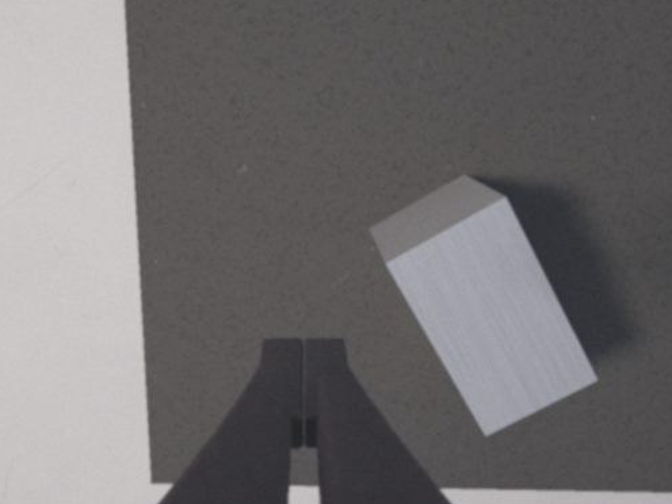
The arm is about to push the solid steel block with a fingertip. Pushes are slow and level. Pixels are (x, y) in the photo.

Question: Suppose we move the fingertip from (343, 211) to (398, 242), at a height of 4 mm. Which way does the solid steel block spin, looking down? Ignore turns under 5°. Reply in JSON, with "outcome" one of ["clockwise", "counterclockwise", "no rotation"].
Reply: {"outcome": "no rotation"}
